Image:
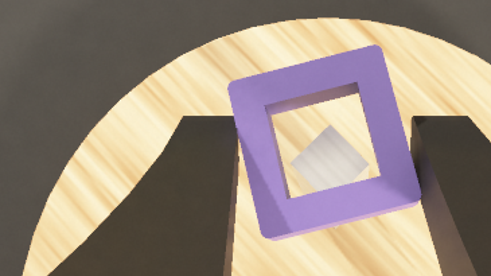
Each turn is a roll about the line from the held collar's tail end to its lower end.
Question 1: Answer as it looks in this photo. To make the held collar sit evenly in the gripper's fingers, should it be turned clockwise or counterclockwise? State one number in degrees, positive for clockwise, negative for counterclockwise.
13.4

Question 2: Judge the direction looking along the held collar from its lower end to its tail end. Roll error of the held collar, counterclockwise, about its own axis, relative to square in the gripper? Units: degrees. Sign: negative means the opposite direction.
-13.4
